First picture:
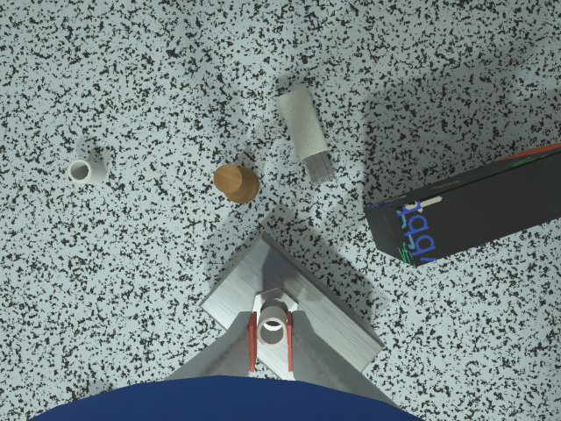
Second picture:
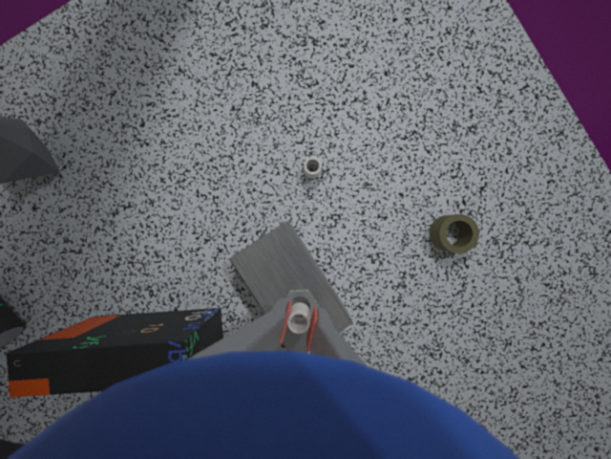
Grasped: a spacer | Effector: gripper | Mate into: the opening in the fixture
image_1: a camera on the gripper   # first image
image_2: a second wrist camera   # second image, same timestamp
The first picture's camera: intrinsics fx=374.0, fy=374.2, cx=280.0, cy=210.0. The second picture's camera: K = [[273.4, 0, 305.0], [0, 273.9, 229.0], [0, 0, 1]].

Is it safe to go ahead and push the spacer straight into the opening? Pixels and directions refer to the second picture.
Yes. It's lined up and straight, so slide it straight in.
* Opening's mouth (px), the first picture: [274, 312]
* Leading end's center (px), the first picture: [273, 320]
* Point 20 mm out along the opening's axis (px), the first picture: [273, 326]
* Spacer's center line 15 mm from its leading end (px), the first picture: [271, 332]
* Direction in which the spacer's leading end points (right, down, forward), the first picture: [0.01, -0.01, 1.00]
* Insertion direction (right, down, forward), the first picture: [0.01, -0.01, 1.00]
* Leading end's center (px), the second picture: [299, 313]
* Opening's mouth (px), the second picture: [299, 306]
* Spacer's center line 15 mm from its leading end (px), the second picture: [298, 322]
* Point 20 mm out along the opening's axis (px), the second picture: [298, 317]
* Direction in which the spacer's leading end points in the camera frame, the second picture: [0.01, -0.01, 1.00]
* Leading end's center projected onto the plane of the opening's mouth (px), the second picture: [300, 306]
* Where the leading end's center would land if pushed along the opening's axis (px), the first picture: [273, 312]
